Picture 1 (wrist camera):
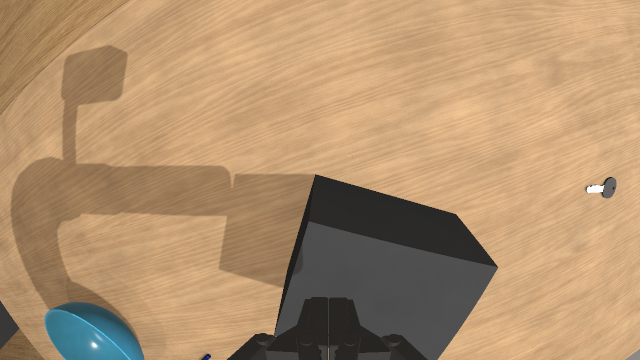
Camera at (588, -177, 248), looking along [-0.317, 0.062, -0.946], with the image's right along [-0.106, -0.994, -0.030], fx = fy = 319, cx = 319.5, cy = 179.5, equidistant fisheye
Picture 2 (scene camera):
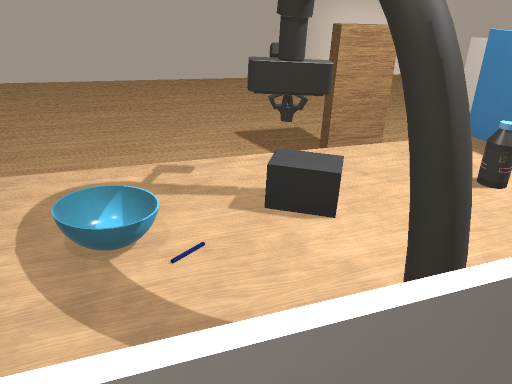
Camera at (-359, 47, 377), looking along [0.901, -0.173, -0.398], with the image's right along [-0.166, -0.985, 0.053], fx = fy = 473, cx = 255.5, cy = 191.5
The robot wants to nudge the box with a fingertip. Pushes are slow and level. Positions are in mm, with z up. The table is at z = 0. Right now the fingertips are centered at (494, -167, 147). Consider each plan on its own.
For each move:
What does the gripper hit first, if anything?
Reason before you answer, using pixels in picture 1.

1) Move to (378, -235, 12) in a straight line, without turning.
Path of the gripper's tip: (328, 314) to (410, 299)
Height above the table: 147 mm to 12 mm
After 85 mm, a finger hits the box at (384, 295).
Answer: The box

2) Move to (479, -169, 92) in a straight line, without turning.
Path of the gripper's tip: (328, 314) to (334, 270)
Height above the table: 147 mm to 92 mm
Nothing is in the way.
Answer: Nothing

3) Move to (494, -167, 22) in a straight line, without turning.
Path of the gripper's tip: (328, 314) to (329, 201)
Height above the table: 147 mm to 22 mm
After 61 mm, a finger hits the box at (328, 256).
Answer: The box
